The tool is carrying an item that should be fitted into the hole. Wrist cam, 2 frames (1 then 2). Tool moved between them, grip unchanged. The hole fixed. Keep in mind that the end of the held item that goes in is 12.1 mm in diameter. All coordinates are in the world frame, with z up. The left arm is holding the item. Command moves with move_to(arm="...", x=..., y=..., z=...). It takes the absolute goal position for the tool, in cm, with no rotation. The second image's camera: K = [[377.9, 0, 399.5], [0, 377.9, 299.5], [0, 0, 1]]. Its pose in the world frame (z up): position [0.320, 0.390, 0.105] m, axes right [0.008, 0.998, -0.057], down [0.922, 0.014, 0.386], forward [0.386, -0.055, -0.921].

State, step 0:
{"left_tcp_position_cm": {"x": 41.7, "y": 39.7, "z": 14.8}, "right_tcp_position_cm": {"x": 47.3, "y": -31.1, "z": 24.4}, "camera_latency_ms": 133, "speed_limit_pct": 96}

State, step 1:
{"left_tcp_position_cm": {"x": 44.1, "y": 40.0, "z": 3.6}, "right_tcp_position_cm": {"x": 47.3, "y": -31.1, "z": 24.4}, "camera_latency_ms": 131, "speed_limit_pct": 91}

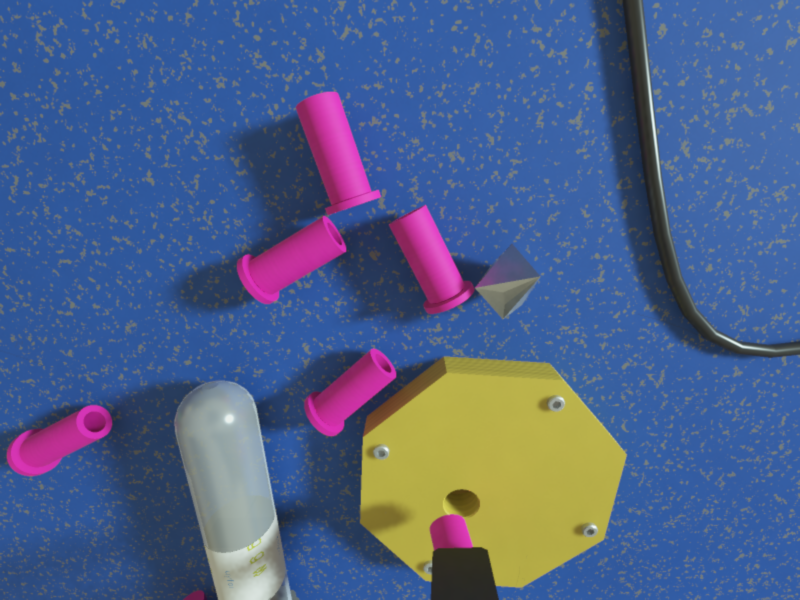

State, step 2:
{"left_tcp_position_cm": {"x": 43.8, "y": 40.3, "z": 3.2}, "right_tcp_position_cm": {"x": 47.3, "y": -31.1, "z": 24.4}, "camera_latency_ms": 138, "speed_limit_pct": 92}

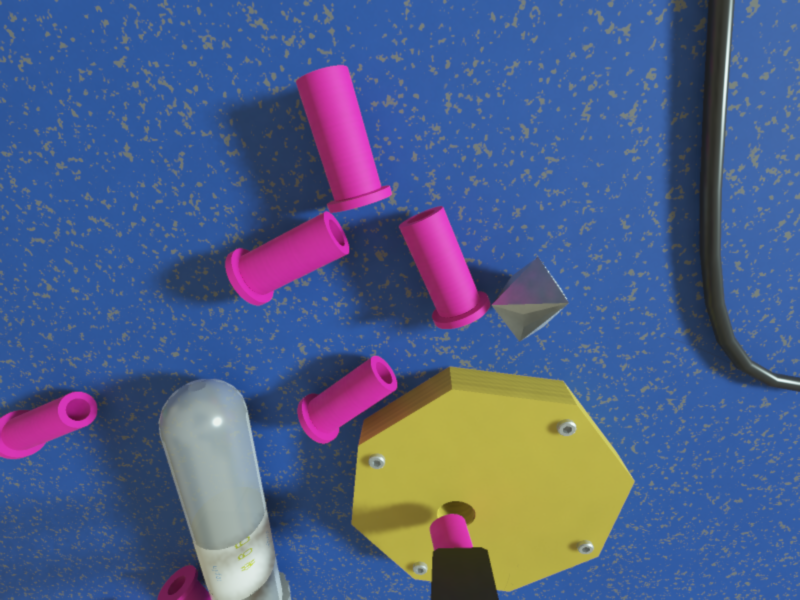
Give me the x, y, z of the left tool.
{"x": 43.8, "y": 40.3, "z": 3.2}
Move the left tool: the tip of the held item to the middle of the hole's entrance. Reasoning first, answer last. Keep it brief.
Now at {"x": 43.8, "y": 40.3, "z": 3.2}
Move by {"x": 0.2, "y": 0.4, "z": -0.6}
x: 43.8 + 0.2 = 44.0
y: 40.3 + 0.4 = 40.7
z: 3.2 - 0.6 = 2.6
Final answer: move_to(arm="left", x=44.0, y=40.7, z=2.6)
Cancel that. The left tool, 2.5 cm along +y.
move_to(arm="left", x=43.8, y=42.8, z=3.2)
